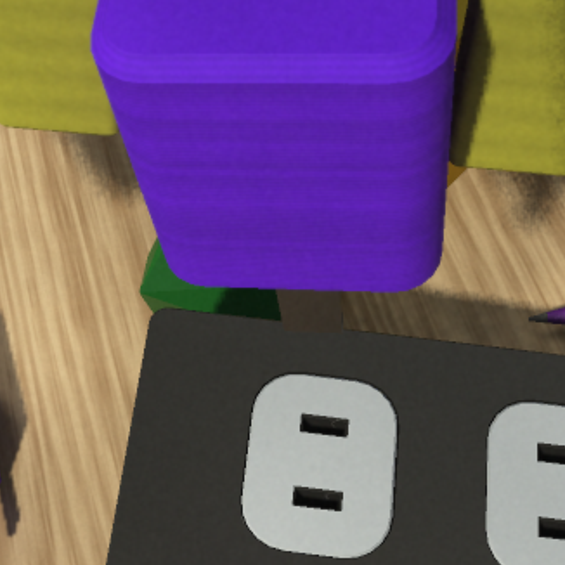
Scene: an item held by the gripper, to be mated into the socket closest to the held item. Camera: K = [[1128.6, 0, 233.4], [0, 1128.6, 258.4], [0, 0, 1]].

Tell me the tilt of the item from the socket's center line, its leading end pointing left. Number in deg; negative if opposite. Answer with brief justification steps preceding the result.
Leading end at [317, 275]
30 mm back along its center line: [296, 110]
If it were straight, that would be at [345, 115]
The difference has a component of 49.5 px left
At about 11.45 px/mm, that's 49.5 / 11.45 = 4.3 mm
Its rear end leans asin(4.3 / 30) = 8° that way, so its leading end points right
So: -8
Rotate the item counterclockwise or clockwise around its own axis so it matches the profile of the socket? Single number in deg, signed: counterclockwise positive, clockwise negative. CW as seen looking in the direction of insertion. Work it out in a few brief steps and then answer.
Across its leading end, its midline runs from [289, 275] to [346, 276]
Matched to the socket, that would run from [289, 274] to [346, 277]
So it's rolled about 1° counterclockwise
So: -1
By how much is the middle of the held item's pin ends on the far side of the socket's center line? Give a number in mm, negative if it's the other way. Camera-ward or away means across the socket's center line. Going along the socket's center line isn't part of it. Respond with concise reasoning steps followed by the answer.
Leading end at [317, 275], socket at [321, 461]
Gap along the axis ≈ 70.1 mm
Pushed straight in, it lands at [283, 474]
Its miss has a component of 21.1 px towards the camera
Scale that way ≈ 5.81 px/mm
Offset = 21.1 / 5.81 = 3.6 mm
So: -3.6
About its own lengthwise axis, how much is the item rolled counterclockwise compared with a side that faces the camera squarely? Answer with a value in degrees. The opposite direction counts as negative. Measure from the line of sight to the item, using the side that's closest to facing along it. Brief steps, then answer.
Across its leading end, its midline runs from [289, 275] to [346, 276]
Square to the camera, that would run from [289, 279] to [346, 272]
So it's rolled about 10° clockwise
So: -10
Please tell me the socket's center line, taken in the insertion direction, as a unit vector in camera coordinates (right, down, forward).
[-0.02, 0.48, 0.88]
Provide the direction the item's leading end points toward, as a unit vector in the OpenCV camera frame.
[0.13, 0.50, 0.86]
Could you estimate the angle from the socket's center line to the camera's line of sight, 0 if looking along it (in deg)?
19°
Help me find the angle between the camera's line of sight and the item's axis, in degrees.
29°
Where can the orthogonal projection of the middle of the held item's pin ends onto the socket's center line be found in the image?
[373, 258]
